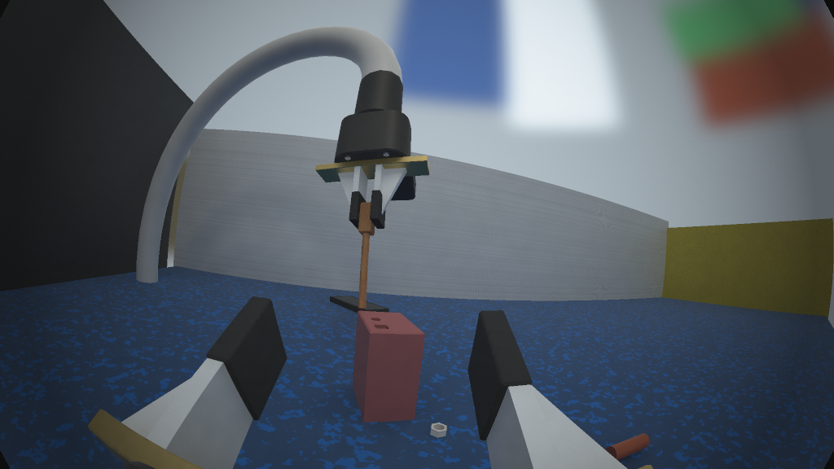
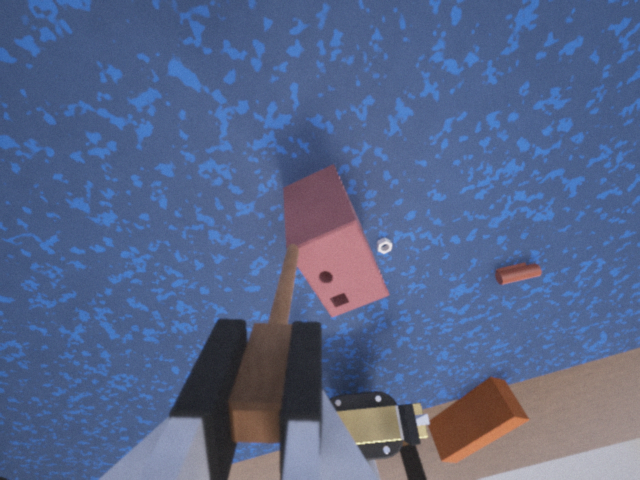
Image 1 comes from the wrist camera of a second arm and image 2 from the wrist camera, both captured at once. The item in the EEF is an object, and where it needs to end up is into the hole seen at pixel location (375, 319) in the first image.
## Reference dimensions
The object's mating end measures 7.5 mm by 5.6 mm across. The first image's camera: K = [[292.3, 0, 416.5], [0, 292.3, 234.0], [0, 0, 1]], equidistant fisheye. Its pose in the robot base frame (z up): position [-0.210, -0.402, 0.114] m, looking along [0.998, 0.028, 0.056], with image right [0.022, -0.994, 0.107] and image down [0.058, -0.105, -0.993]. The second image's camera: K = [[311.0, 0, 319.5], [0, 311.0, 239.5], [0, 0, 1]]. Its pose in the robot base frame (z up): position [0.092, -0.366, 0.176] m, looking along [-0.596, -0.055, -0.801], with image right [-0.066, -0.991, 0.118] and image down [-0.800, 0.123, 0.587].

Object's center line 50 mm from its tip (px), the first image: (365, 245)
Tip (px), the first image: (362, 308)
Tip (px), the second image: (292, 251)

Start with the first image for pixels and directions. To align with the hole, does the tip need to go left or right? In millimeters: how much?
Right, 10.5 mm

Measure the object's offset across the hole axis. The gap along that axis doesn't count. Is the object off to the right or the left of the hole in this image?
The left

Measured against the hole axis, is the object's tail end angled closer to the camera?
No

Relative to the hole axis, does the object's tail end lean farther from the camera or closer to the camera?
Farther
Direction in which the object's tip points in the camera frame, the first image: [-0.01, 0.95, -0.32]
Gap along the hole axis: 1.5 mm

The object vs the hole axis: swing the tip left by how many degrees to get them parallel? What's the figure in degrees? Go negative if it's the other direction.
3
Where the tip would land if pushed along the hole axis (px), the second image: (292, 249)
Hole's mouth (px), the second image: (325, 277)
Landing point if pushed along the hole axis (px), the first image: (361, 310)

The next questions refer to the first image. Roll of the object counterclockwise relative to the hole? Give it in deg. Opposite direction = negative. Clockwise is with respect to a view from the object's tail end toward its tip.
-27

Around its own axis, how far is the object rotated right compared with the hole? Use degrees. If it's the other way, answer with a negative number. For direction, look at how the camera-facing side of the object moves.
-27

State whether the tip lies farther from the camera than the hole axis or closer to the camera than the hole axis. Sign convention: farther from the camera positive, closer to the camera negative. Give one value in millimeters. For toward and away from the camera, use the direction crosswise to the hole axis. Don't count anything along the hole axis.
22.3

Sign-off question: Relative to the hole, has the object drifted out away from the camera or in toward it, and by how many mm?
Out away from the camera, 22.3 mm

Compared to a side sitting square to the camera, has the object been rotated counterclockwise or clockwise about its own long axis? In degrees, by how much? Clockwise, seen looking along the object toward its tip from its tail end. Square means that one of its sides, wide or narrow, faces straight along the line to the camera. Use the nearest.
Unclear from this view: probably between 57° clockwise and 9° clockwise. A closer look or another angle would help.
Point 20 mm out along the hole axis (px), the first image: (378, 290)
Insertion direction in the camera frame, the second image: [-0.12, -0.59, 0.80]

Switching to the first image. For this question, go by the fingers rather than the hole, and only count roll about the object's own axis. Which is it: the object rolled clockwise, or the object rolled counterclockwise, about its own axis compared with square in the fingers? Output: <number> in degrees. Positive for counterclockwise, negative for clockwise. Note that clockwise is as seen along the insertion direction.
0

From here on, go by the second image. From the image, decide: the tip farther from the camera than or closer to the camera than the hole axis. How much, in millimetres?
Closer, 20.6 mm
